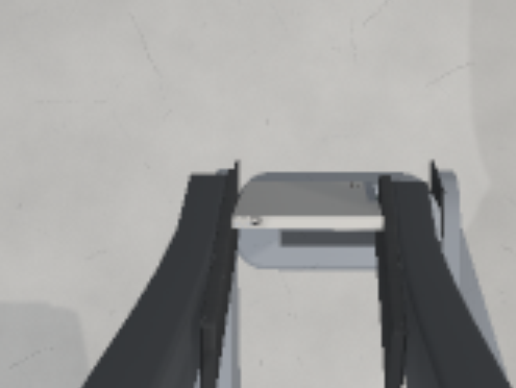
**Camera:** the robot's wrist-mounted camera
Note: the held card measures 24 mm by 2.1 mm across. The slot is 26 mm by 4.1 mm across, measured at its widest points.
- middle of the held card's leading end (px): [309, 186]
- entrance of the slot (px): [343, 235]
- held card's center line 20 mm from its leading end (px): [308, 207]
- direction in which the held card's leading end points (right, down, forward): [0.01, -0.07, 1.00]
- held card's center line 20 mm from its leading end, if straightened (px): [309, 206]
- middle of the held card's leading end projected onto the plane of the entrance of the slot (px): [310, 176]

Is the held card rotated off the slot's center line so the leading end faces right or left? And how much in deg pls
0°

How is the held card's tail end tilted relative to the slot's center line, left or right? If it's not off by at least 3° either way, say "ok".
ok

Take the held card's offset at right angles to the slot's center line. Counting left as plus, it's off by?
6.9 mm

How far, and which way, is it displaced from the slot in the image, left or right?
6.9 mm left

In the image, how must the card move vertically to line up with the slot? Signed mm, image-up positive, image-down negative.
-12.3 mm

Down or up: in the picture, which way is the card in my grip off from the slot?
up
